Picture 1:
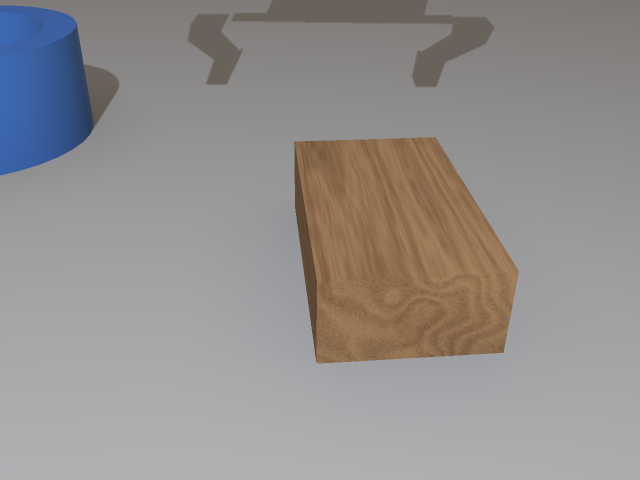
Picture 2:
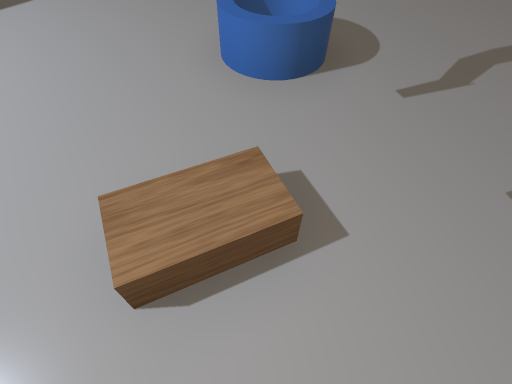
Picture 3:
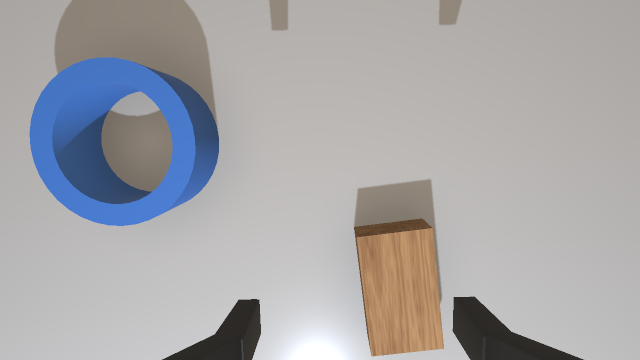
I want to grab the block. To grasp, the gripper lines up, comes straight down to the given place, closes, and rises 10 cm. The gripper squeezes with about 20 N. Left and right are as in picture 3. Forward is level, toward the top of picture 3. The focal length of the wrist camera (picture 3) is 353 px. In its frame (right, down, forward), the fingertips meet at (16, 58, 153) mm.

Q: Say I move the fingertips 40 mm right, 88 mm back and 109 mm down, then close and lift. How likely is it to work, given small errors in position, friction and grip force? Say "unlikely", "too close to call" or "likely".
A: unlikely

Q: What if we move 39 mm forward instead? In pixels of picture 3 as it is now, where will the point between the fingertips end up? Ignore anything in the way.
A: (356, 228)

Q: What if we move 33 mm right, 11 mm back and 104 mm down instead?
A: (390, 256)
